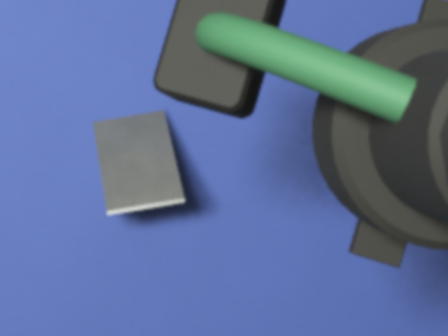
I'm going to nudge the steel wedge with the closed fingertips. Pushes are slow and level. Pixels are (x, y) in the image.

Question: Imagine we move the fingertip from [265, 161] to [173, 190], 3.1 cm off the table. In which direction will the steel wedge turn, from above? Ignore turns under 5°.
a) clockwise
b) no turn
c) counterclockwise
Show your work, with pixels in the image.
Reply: In the image, it goes mostly left.
The center of mass is at [138, 171].
The push's line passes below the center of mass.
Pushing left, below the center of mass, turns it clockwise.
Answer: a
